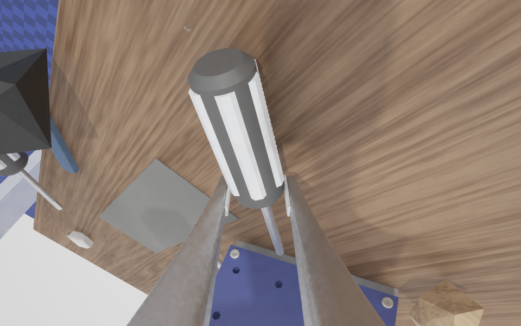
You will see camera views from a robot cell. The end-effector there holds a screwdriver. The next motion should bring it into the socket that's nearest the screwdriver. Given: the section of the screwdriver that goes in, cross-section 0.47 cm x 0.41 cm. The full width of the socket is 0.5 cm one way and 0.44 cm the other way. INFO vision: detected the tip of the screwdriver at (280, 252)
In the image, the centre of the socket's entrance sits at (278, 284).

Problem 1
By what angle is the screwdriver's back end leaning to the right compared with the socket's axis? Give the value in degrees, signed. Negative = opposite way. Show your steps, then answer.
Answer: Tip at (280, 252)
50 mm back along its center line: (261, 194)
If it were straight, that would be at (274, 198)
The difference has a component of 12.7 px to the left
At about 2.29 px/mm, that's 12.7 / 2.29 = 5.5 mm
Its back end leans asin(5.5 / 50) = 6° that way, so its tip points to the right
Answer: -6

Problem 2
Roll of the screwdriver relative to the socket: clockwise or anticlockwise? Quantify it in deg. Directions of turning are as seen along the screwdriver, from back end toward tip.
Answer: Unclear from this view: probably between 2° clockwise and 28° anticlockwise. I'd look again from closer, or from another side.

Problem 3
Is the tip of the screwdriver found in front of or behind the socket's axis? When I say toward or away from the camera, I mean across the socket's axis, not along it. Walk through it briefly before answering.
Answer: Tip at (280, 252), socket at (278, 284)
Gap along the axis ≈ 30.3 mm
Pushed straight in, it lands at (282, 275)
Its miss has a component of 8.4 px away from the viewer
Scale that way ≈ 1.63 px/mm
Offset = 8.4 / 1.63 = 5.2 mm
Answer: Behind

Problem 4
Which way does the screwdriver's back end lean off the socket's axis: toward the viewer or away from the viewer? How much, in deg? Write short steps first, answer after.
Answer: Tip at (280, 252)
50 mm back along its center line: (261, 194)
If it were straight, that would be at (274, 198)
The difference has a component of 6.6 px away from the viewer
At about 1.87 px/mm, that's 6.6 / 1.87 = 3.5 mm
Its back end leans asin(3.5 / 50) = 4° that way, so its tip points toward the viewer
Answer: 4° away
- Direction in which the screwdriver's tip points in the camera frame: [0.21, 0.69, 0.70]
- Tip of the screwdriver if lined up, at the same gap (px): (275, 261)
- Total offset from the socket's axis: 6.1 mm
